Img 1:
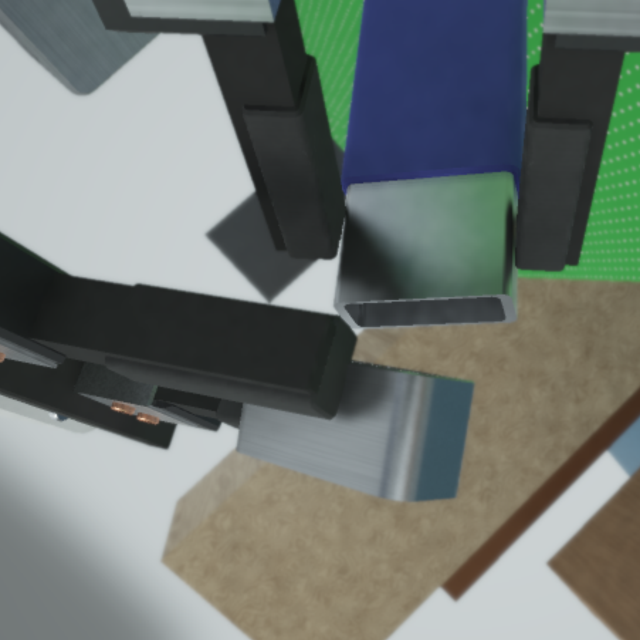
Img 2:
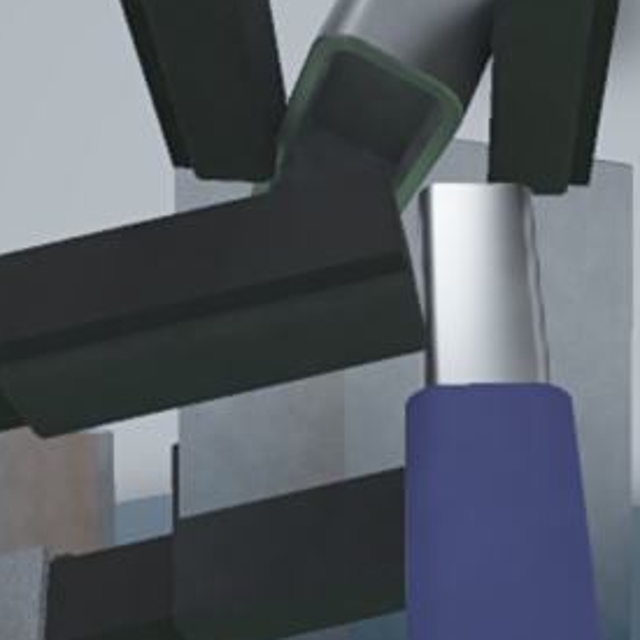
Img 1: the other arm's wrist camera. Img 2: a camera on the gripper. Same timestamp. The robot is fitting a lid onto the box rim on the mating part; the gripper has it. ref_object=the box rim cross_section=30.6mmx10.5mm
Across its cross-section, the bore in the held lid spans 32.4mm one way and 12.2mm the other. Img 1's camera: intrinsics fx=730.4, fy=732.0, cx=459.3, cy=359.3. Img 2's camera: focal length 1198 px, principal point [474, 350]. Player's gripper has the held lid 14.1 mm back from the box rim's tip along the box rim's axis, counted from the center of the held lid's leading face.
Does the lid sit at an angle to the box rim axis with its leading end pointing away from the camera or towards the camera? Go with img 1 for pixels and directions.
towards
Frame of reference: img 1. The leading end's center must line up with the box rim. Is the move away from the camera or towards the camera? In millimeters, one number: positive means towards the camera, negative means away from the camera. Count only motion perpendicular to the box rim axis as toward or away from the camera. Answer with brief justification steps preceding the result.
Img 1: leading end at [359, 361], box rim at [425, 312]
Img 2: leading end at [345, 162], box rim at [471, 301]
Let g be the gap along the axis, d the offset away from img 1's camera, and s the offset to the right in img 1
s ≈ -9.8 mm
In img 1 it looks 8.0 mm out along the axis: 0.9 g + 0.44 d + 0.02 s = 8.0
In img 2 it looks -12.1 mm across the axis (right is positive): 0.97 d + 0.24 s = -12.1
Solving: g = 14.0 mm, d = -10.0 mm
Final answer: -10.0
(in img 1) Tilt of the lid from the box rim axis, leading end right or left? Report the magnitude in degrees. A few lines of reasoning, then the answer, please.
Leading end at [359, 361]
10 mm back along its center line: [348, 427]
If it were straight, that would be at [353, 425]
The difference has a component of 5.2 px left
At about 6.85 px/mm, that's 5.2 / 6.85 = 0.8 mm
Its tail end leans asin(0.8 / 10) = 5° that way, so its leading end points right
Final answer: right, 5°
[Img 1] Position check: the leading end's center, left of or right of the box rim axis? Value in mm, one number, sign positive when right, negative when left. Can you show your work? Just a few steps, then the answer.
Leading end at [359, 361], box rim at [425, 312]
Gap along the axis ≈ 14.1 mm
Pushed straight on, it lands at [368, 279]
Its miss has a component of 59.9 px left
Scale that way ≈ 6.11 px/mm
Offset = 59.9 / 6.11 = 9.8 mm
Final answer: -9.8
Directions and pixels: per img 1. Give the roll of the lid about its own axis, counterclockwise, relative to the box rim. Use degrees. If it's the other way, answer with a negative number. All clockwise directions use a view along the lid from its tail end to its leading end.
23
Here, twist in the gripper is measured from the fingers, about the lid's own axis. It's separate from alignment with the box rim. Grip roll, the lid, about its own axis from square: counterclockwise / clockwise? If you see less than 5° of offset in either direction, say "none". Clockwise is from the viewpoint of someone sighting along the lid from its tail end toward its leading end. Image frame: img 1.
counterclockwise
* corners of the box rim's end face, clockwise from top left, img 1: [330, 303], [510, 294], [518, 322], [350, 329]
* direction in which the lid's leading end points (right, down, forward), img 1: [0.16, -0.99, 0.01]
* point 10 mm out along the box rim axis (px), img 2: [467, 233]
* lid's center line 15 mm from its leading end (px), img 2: [395, 60]
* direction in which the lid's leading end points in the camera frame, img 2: [-0.31, 0.82, -0.48]
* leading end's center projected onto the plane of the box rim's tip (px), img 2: [341, 257]
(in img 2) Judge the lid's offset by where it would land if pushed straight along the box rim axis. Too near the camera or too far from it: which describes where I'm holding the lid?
Too near the camera.
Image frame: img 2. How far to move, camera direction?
6.2 mm away from the camera.
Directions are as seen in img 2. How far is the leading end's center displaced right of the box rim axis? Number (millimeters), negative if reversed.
-12.6
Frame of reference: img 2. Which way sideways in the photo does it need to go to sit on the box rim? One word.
right
